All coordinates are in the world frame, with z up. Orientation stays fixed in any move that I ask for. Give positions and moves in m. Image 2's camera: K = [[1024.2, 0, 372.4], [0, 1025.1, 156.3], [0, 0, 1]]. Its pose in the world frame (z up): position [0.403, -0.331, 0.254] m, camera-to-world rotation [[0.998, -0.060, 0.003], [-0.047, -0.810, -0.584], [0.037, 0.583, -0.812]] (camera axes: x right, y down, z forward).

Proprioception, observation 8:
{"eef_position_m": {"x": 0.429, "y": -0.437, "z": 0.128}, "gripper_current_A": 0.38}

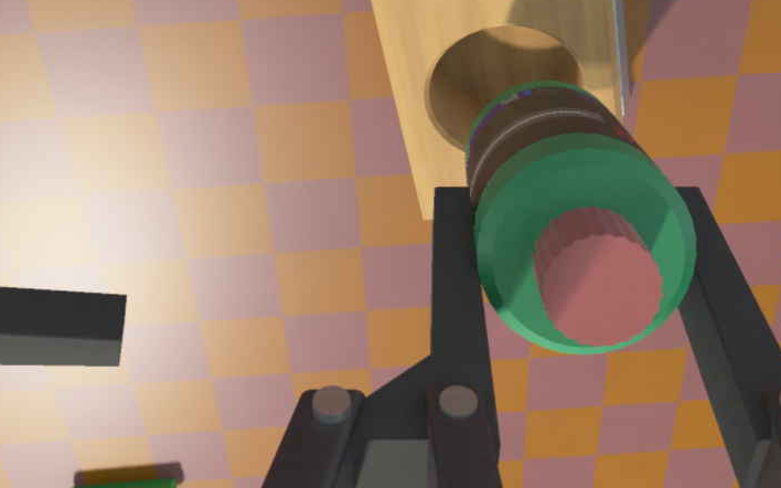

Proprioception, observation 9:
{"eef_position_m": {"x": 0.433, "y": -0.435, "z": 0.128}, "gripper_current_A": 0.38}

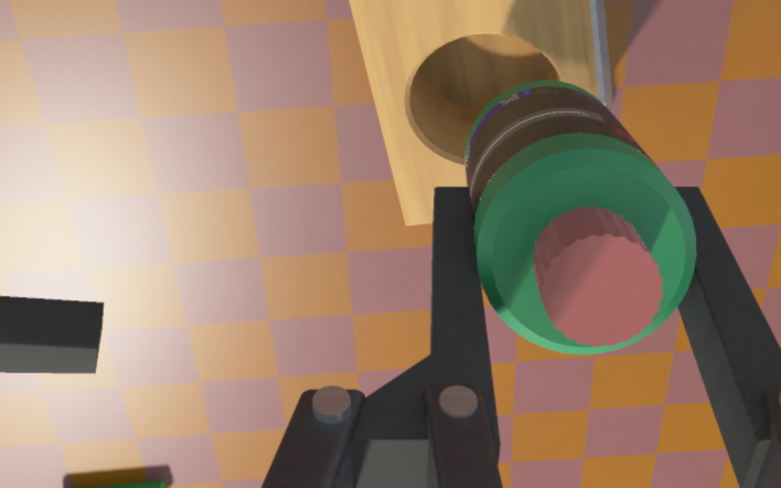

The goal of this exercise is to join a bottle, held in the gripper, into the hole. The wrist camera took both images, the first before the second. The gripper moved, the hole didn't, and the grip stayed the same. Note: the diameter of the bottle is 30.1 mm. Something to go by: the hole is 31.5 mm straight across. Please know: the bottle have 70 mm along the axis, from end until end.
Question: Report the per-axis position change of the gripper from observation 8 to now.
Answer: {"x": 0.004, "y": 0.002, "z": 0.000}
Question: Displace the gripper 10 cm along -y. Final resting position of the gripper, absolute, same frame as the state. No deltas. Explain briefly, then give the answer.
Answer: Now at {"x": 0.433, "y": -0.435, "z": 0.128}
Move by {"x": 0.000, "y": -0.100, "z": 0.000}
x: 0.433 + 0.000 = 0.433
y: -0.435 - 0.100 = -0.535
z: 0.128 + 0.000 = 0.128
Final answer: {"x": 0.433, "y": -0.535, "z": 0.128}
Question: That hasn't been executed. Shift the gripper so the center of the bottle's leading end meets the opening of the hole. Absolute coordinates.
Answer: {"x": 0.424, "y": -0.434, "z": 0.110}
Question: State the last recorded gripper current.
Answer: 0.38 A
